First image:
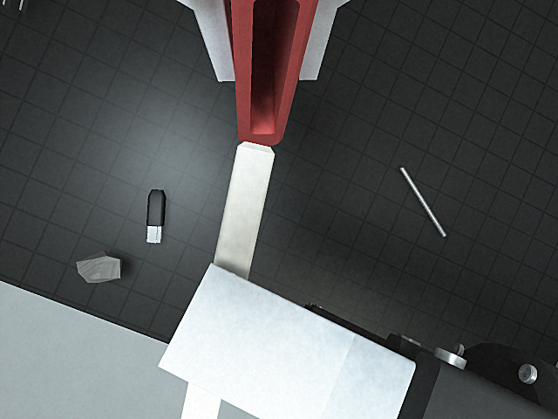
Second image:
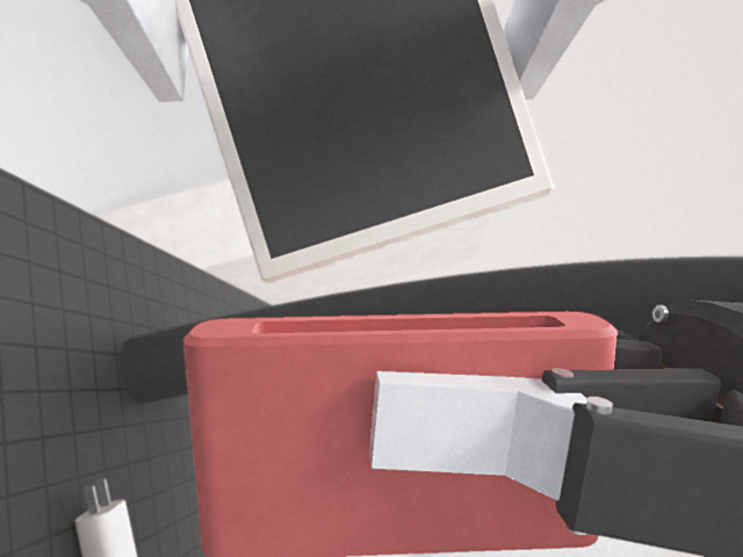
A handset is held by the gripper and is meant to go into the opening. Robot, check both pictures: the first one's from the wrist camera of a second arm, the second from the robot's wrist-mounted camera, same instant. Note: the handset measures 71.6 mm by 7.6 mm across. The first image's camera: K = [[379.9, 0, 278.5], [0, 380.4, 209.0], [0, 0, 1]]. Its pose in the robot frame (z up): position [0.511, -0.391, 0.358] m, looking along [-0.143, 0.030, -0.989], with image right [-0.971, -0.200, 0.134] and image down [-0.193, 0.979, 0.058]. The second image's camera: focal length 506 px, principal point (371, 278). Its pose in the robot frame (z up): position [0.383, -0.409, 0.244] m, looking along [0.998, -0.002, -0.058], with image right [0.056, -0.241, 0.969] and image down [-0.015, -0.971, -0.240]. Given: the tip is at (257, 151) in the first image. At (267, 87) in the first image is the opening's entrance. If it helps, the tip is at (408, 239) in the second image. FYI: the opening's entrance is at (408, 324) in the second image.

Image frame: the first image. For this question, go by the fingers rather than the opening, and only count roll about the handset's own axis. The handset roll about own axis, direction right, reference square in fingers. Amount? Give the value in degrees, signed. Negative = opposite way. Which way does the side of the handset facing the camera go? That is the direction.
2
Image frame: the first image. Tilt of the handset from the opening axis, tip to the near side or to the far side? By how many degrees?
Near side, 16°
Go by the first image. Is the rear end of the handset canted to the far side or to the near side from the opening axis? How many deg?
Far side, 16°
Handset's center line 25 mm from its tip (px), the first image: (239, 235)
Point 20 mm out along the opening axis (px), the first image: (268, 151)
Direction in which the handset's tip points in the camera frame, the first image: [0.22, -0.97, -0.09]
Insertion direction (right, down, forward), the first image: [-0.02, -0.98, 0.18]
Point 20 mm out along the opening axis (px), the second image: (409, 241)
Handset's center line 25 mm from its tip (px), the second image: (376, 139)
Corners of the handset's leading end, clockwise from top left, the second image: (267, 283), (550, 193), (542, 197), (272, 283)
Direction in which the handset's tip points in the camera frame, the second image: [0.30, 0.95, -0.01]
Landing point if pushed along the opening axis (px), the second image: (408, 320)
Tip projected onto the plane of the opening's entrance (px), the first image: (256, 87)
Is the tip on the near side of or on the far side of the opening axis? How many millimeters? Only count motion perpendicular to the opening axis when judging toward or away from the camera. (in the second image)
Far side, 3.1 mm
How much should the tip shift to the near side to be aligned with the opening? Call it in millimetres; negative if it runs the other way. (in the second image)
3.1
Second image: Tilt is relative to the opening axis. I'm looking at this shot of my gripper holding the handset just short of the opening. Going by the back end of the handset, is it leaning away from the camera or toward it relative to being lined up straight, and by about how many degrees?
Away from the camera, 11°
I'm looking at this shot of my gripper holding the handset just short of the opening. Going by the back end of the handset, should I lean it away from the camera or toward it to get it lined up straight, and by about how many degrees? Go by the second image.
Toward the camera, 11°
